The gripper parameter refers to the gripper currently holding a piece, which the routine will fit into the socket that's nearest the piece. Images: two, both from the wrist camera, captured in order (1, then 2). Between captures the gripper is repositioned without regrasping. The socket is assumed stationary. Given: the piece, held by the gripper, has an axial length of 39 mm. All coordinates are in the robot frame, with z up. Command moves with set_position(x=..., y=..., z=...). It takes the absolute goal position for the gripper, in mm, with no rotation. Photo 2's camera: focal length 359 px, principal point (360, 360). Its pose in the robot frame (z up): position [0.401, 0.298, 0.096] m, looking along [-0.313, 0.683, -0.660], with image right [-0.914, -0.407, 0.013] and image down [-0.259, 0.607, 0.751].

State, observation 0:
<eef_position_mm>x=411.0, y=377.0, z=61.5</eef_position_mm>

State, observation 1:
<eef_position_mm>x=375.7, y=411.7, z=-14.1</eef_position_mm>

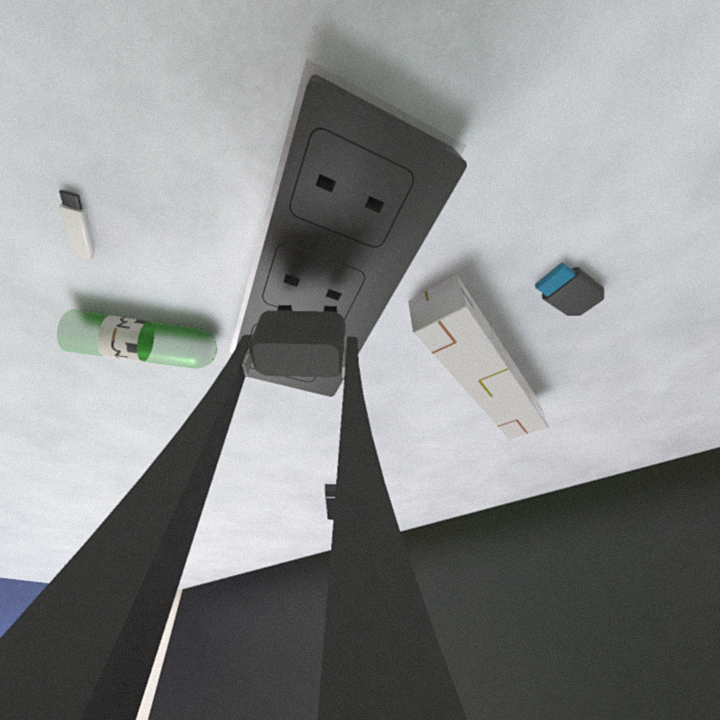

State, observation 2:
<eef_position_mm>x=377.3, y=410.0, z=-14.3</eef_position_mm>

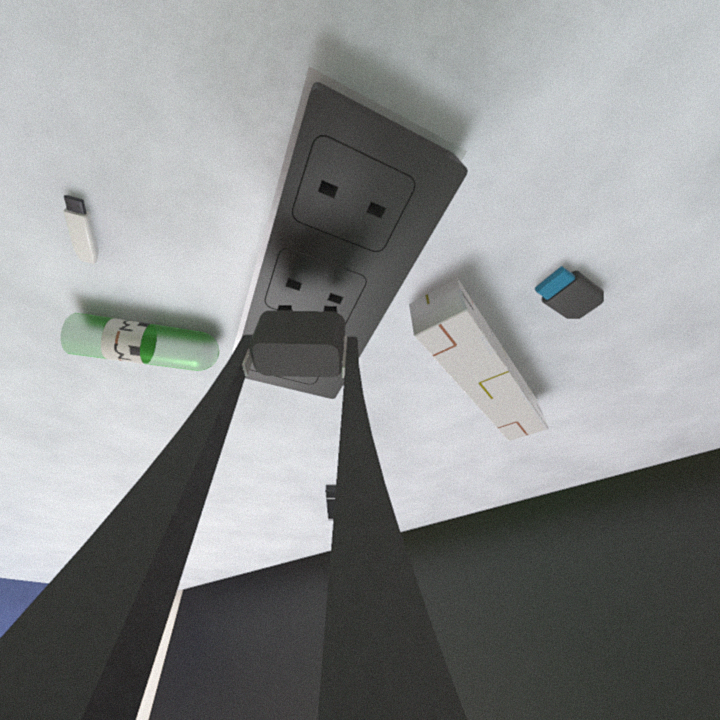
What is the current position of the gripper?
x=377.3, y=410.0, z=-14.3
